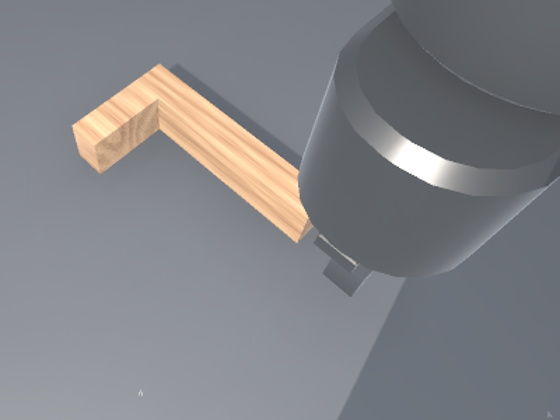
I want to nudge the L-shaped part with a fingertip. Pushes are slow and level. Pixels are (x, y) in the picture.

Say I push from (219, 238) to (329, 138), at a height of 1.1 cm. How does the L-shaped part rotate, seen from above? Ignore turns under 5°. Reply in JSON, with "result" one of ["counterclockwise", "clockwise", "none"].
{"result": "counterclockwise"}
